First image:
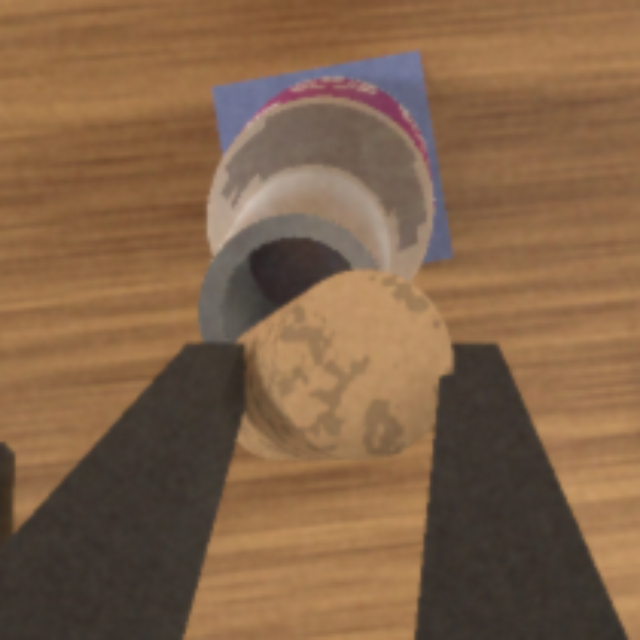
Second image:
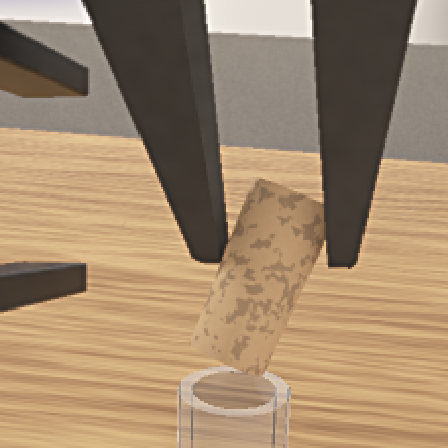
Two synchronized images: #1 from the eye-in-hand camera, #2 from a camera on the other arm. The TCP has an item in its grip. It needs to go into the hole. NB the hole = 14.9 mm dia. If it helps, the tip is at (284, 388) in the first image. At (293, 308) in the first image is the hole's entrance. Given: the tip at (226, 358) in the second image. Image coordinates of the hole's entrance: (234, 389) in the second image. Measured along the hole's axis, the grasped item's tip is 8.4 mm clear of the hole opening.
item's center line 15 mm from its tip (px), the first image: (322, 376)
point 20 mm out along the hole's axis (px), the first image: (278, 358)
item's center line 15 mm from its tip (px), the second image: (261, 275)
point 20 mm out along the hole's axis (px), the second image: (238, 281)
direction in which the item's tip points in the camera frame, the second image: [-0.39, 0.92, -0.01]
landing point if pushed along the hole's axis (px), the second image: (225, 404)
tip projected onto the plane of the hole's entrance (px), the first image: (290, 365)
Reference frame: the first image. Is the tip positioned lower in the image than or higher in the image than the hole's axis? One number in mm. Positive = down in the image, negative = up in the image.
5.9
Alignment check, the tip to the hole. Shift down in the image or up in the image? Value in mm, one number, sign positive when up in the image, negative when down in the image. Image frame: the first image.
5.9
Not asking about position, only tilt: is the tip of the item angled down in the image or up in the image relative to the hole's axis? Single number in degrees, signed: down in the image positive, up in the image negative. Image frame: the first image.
18
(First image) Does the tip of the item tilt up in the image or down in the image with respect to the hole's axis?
down
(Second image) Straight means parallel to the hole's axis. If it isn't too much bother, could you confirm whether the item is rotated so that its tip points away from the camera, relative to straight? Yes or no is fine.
No
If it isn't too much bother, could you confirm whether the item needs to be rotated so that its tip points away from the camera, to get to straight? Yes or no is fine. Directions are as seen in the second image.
Yes
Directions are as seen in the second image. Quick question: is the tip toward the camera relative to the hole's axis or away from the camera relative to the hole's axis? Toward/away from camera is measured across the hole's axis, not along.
toward
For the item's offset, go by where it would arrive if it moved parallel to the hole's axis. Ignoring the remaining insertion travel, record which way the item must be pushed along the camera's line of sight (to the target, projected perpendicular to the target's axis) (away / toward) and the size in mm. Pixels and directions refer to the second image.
Away, 5.7 mm
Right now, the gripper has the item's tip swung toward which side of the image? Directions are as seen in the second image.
Left
